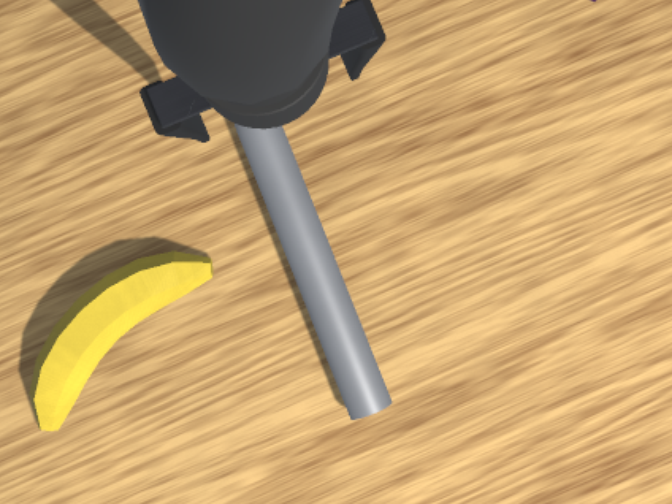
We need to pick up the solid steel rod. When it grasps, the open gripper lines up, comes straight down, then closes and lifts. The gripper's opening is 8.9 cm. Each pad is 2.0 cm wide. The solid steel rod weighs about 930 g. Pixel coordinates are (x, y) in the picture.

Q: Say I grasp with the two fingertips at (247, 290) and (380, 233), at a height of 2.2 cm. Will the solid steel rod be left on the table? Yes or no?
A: Yes
